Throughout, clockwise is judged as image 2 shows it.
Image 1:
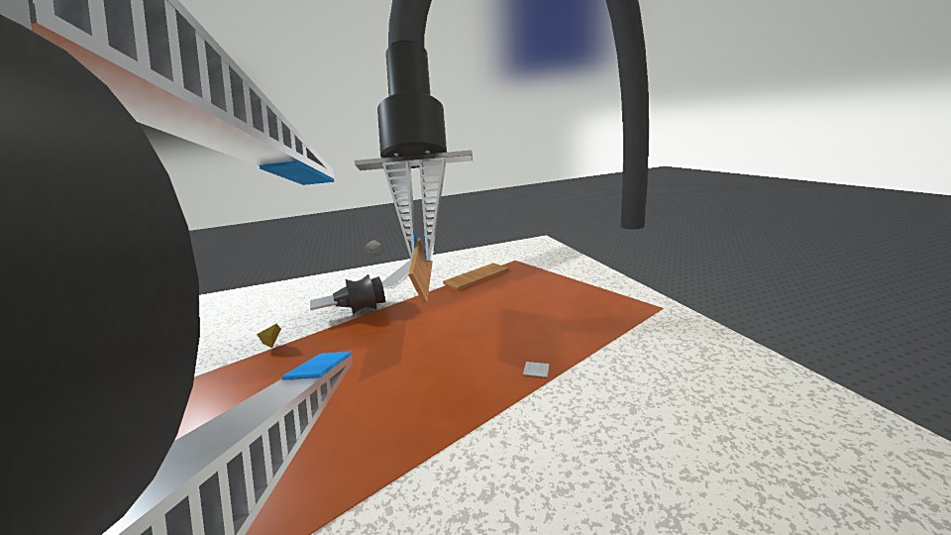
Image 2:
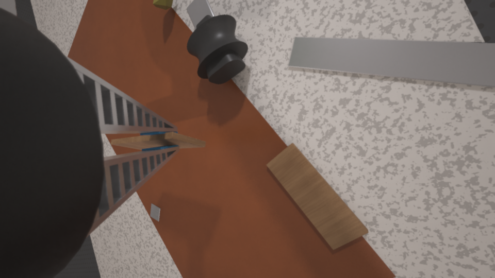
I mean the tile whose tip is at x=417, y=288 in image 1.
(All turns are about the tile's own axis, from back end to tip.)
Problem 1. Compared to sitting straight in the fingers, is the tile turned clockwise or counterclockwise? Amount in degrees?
16.7 degrees clockwise
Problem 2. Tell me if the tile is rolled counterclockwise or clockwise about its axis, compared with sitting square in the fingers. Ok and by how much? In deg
16.7 degrees clockwise
